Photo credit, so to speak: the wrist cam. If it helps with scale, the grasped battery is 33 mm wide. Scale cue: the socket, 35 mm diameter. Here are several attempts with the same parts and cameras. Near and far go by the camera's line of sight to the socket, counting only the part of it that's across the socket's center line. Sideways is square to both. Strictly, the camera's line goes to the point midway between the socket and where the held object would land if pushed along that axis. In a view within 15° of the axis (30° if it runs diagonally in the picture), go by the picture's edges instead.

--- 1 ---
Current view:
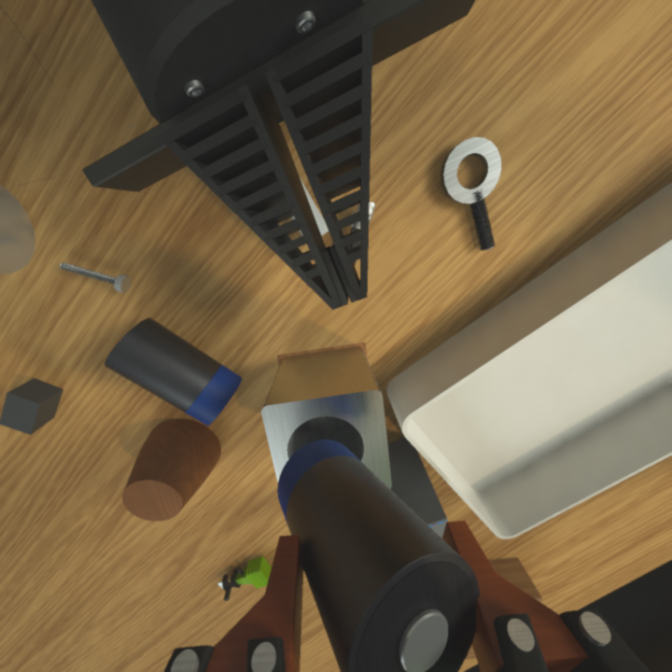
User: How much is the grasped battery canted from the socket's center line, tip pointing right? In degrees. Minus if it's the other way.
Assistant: -21
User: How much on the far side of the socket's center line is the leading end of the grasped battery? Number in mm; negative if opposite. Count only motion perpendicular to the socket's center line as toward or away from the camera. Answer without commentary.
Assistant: 0
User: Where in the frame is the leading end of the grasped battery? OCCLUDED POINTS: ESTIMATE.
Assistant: [318, 480]
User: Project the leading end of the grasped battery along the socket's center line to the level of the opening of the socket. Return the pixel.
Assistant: [319, 451]
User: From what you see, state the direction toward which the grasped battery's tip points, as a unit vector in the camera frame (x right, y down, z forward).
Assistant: [-0.39, -0.05, 0.92]
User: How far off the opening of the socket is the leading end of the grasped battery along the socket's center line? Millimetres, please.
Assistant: 18 mm

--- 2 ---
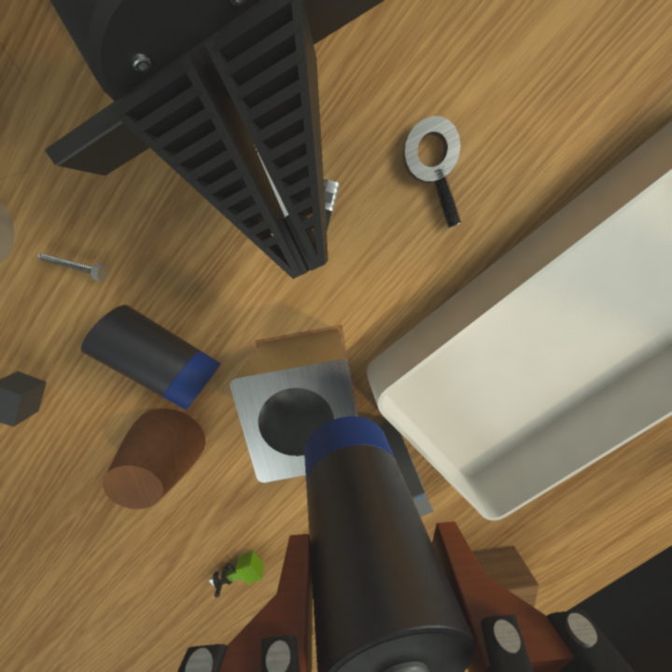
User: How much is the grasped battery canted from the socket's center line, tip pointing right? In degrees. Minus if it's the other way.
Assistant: -6
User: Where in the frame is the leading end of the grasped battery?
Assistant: [346, 449]
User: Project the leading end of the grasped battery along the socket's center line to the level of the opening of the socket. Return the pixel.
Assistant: [342, 423]
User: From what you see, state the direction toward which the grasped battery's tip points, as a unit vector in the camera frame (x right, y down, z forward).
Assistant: [-0.15, -0.38, 0.91]
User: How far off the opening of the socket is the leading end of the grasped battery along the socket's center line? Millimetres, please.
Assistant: 20 mm

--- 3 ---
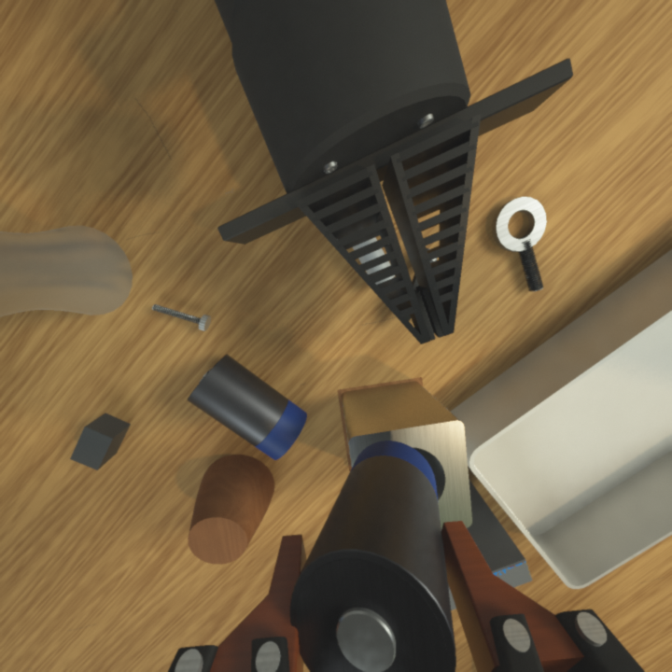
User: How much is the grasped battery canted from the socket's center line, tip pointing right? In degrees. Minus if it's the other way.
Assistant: 14
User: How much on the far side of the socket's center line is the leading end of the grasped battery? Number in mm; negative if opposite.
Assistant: -15
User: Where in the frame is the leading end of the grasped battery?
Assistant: [392, 481]
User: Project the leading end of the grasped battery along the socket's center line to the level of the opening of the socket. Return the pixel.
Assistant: [384, 459]
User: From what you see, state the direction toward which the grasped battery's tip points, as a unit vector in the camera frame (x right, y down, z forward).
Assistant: [0.28, -0.01, 0.96]
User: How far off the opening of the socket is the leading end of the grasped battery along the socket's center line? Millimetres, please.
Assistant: 16 mm

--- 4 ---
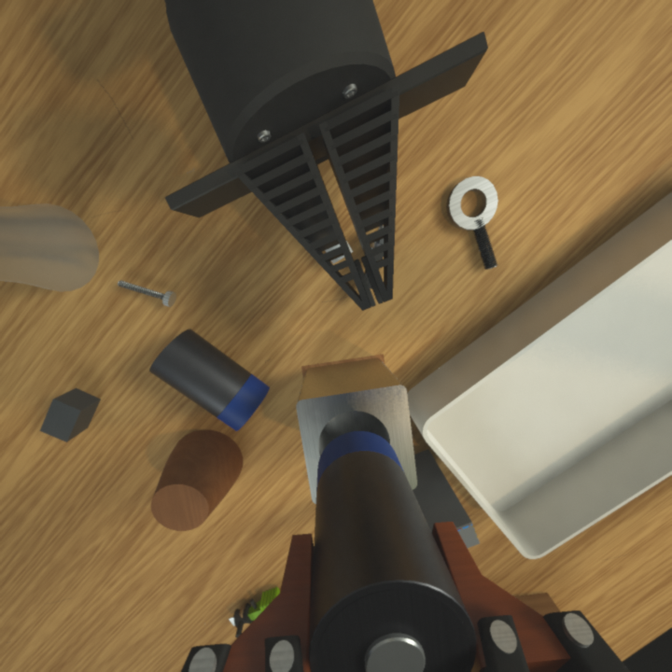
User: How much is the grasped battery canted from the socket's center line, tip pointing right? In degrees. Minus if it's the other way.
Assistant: 0
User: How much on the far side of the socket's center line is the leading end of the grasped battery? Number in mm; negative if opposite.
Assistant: -2
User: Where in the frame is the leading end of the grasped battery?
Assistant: [358, 469]
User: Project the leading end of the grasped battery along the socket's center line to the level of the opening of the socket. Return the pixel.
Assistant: [353, 441]
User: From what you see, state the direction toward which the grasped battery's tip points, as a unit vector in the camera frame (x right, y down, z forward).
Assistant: [-0.04, -0.13, 0.99]
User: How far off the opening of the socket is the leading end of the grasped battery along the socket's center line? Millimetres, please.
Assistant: 23 mm

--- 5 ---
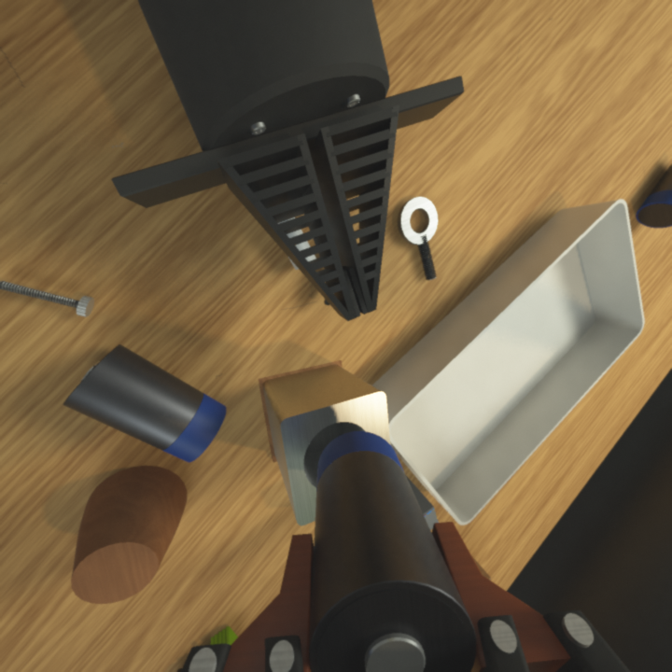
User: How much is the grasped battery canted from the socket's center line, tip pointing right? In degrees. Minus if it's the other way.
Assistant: 16
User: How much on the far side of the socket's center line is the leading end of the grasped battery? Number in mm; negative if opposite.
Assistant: -6
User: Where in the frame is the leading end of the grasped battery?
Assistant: [358, 469]
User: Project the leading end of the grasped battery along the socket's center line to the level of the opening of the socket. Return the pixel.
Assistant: [338, 443]
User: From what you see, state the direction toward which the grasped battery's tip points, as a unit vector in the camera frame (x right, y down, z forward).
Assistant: [-0.04, -0.13, 0.99]
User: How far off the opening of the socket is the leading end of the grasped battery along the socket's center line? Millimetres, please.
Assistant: 22 mm

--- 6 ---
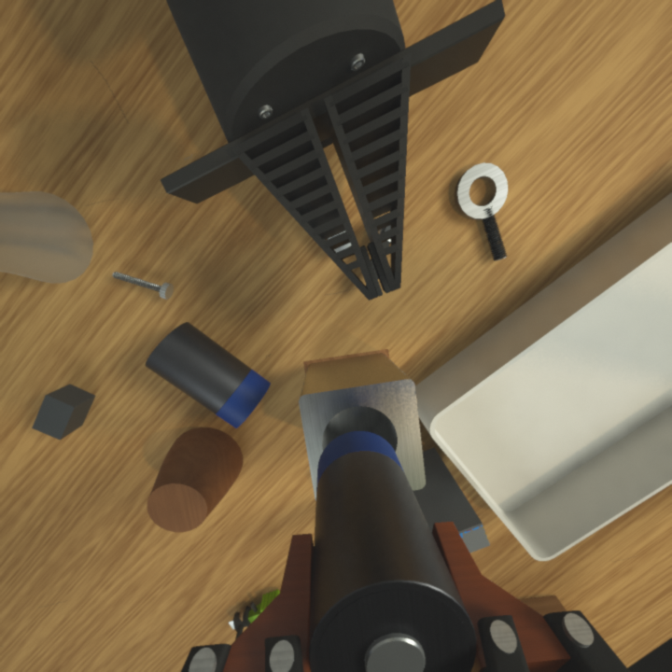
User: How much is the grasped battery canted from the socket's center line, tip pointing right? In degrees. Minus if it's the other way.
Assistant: 0
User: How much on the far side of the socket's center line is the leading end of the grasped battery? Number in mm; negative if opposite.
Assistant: 2
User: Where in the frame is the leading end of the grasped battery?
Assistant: [358, 469]
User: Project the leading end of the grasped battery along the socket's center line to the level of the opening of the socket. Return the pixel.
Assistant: [354, 447]
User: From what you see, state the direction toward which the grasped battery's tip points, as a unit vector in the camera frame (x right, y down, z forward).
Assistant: [-0.04, -0.13, 0.99]
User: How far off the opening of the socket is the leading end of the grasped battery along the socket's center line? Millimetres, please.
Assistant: 16 mm

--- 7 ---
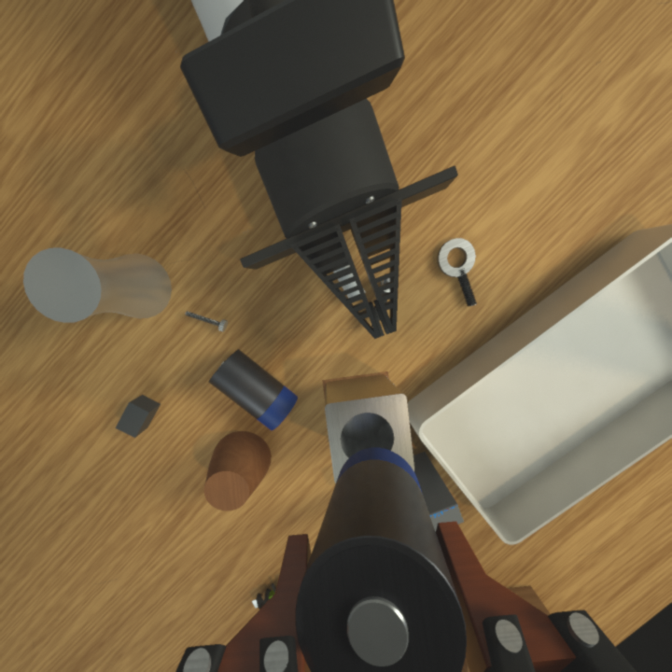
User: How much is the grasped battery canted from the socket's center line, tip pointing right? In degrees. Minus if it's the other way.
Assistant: 7
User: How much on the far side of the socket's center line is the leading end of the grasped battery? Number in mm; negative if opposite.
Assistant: -11
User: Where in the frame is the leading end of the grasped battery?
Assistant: [377, 489]
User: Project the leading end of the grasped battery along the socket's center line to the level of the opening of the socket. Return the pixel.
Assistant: [358, 424]
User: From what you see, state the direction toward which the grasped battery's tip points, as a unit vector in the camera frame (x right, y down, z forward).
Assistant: [0.14, 0.09, 0.99]
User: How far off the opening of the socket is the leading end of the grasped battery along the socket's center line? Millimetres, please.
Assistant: 69 mm

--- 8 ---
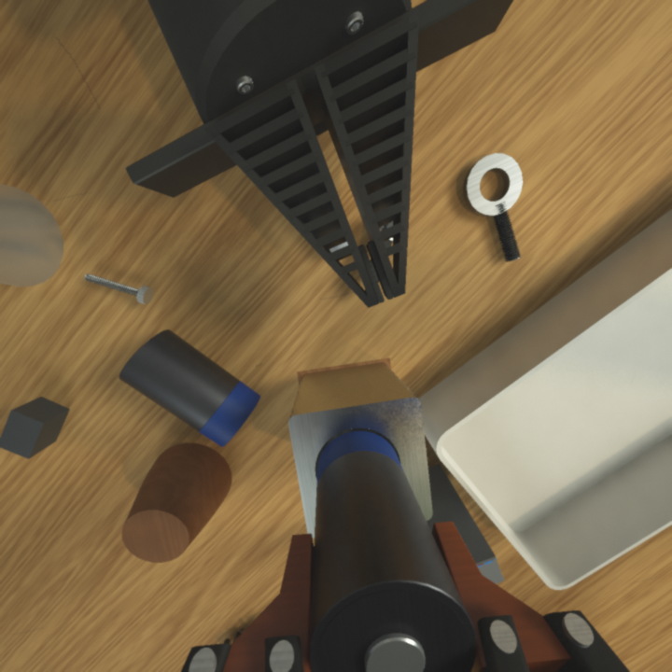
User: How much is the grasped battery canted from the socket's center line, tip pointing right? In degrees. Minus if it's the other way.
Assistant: 0
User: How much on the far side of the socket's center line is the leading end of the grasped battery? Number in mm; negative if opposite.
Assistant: 0
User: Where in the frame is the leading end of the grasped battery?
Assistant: [358, 469]
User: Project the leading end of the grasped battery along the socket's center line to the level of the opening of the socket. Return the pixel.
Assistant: [358, 468]
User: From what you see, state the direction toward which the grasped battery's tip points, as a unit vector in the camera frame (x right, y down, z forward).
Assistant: [-0.04, -0.13, 0.99]
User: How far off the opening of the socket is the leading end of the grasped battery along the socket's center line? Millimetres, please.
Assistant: 0 mm
